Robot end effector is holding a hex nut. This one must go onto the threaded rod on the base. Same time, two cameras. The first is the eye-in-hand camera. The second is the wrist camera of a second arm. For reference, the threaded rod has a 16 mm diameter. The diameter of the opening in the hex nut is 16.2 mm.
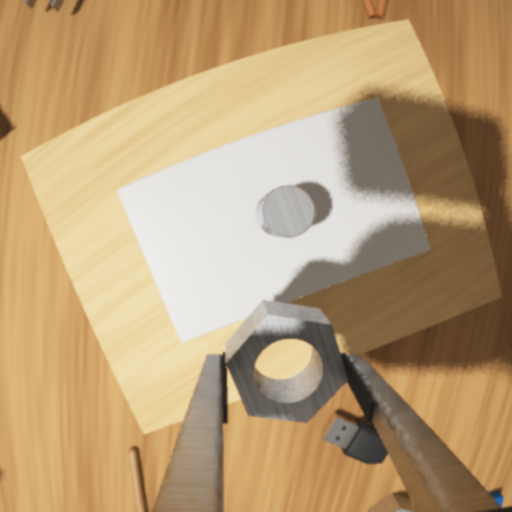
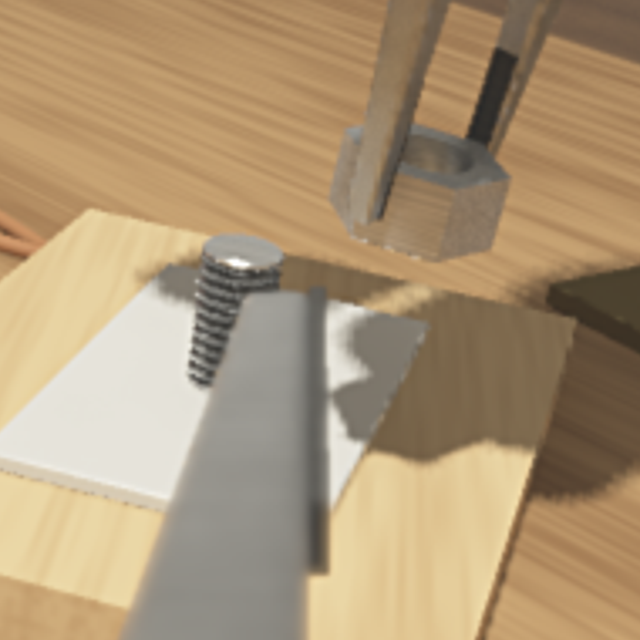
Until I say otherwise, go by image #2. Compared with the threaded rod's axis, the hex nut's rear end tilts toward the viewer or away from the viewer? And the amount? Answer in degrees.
3° toward
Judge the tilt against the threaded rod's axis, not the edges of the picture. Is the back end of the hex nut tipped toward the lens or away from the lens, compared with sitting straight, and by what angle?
Toward the lens, 3°
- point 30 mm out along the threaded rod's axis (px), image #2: (264, 95)
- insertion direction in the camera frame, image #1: [0.00, -0.29, 0.96]
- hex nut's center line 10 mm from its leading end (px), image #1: (286, 365)
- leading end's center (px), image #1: (281, 350)
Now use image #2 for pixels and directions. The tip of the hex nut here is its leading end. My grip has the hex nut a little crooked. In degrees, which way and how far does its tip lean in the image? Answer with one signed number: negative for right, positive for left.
4°
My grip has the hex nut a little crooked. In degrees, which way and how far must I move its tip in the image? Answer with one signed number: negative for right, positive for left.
-4°
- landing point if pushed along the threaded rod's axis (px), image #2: (392, 318)
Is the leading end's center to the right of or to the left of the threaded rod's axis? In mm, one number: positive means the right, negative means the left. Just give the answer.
+29
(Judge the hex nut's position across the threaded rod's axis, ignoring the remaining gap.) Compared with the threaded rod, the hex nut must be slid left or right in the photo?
Left
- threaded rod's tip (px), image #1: (289, 211)
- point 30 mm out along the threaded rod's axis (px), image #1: (310, 205)
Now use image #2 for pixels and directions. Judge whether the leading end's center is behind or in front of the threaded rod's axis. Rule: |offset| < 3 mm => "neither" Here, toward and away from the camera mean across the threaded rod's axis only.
in front
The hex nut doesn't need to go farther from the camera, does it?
Yes, it does.
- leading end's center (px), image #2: (408, 225)
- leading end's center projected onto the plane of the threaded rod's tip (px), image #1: (273, 334)
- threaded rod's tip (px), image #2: (243, 248)
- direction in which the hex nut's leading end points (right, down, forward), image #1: [0.00, -0.38, 0.93]
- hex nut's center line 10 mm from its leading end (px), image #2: (422, 172)
